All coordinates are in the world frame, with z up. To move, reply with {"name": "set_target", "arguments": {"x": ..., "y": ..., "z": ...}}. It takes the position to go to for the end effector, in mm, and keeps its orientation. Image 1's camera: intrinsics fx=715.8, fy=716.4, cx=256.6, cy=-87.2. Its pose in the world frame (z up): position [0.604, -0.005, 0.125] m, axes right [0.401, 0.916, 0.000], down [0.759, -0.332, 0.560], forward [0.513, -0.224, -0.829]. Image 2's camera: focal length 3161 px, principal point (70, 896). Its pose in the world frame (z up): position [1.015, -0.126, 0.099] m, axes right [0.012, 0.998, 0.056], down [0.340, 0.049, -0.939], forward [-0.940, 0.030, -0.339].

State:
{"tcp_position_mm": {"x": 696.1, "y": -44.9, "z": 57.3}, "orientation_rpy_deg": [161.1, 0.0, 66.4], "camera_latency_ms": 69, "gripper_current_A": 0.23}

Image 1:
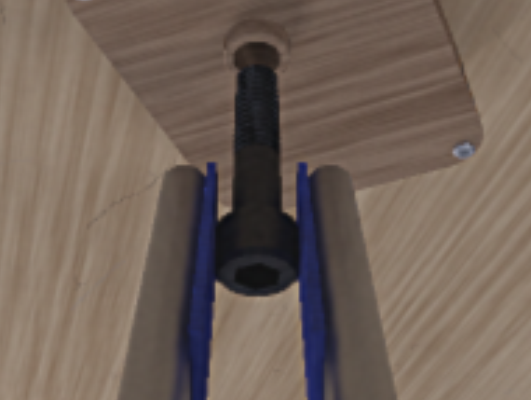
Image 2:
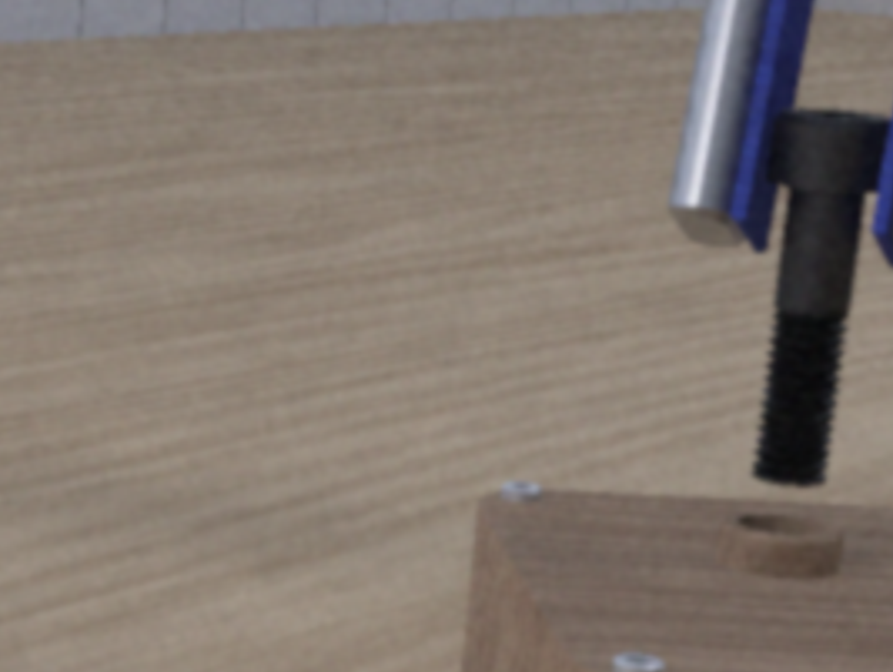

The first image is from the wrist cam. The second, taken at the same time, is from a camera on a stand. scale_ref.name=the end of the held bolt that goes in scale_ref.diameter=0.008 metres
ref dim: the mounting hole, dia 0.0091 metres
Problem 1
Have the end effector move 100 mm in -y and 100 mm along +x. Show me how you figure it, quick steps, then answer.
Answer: Now at {"x": 696.1, "y": -44.9, "z": 57.3}
Move by {"x": 100.0, "y": -100.0, "z": 0.0}
x: 696.1 + 100.0 = 796.1
y: -44.9 - 100.0 = -144.9
z: 57.3 + 0.0 = 57.3
Final answer: {"name": "set_target", "arguments": {"x": 796.1, "y": -144.9, "z": 57.3}}
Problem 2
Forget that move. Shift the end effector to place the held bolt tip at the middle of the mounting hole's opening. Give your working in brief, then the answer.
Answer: Now at {"x": 696.1, "y": -44.9, "z": 57.3}
Move by {"x": -0.1, "y": 0.0, "z": -4.8}
x: 696.1 - 0.1 = 696.0
y: -44.9 + 0.0 = -44.9
z: 57.3 - 4.8 = 52.5
Final answer: {"name": "set_target", "arguments": {"x": 696.0, "y": -44.9, "z": 52.5}}
